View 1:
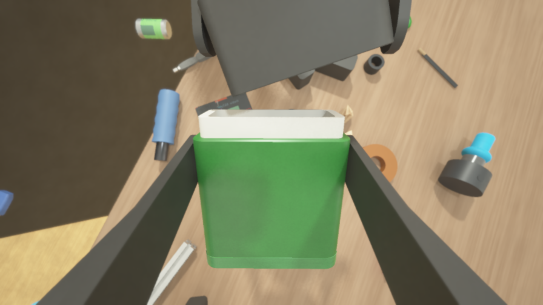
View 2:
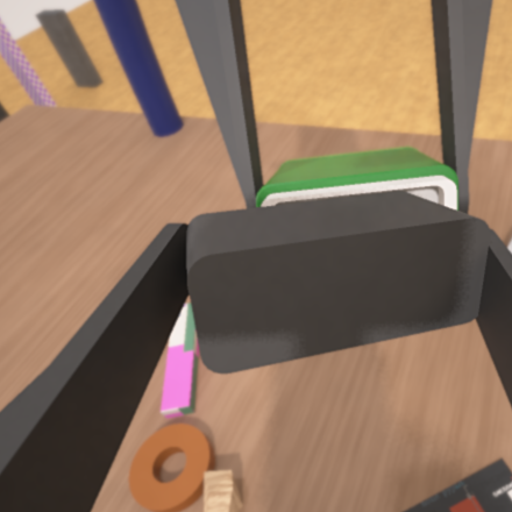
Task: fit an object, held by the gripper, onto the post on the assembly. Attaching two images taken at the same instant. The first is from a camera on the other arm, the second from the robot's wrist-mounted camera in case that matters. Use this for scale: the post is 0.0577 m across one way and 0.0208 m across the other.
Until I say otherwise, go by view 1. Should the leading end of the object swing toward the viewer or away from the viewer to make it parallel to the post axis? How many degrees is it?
0.1° away
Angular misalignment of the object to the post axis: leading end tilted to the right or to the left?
Right
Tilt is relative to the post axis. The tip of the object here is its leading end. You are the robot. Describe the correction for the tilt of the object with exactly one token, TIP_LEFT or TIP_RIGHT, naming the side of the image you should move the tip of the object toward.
TIP_LEFT
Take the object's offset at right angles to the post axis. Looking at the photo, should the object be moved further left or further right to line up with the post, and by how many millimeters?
Further left, 14.0 mm
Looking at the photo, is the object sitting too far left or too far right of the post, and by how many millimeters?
Too far right, 14.0 mm
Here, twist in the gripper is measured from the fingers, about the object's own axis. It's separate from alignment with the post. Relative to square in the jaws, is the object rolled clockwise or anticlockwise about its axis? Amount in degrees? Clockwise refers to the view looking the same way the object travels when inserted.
4.0° anticlockwise
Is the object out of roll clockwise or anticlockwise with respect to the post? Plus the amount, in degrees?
3.4° clockwise
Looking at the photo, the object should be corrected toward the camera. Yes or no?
Yes
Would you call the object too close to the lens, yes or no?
No
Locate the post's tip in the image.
(271, 113)
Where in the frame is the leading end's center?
(306, 71)
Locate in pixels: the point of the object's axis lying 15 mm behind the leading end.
(296, 32)
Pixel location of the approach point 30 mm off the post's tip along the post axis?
(271, 34)
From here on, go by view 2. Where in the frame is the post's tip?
(359, 224)
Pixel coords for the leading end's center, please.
(310, 246)
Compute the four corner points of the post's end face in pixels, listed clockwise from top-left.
(259, 200), (456, 178), (456, 247), (270, 265)
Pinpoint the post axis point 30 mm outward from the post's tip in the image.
(366, 257)
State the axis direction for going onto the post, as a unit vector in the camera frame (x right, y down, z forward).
[0.02, -0.36, 0.93]
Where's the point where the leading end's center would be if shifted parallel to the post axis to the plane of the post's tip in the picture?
(313, 229)
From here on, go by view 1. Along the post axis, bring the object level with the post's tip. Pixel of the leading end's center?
(304, 113)
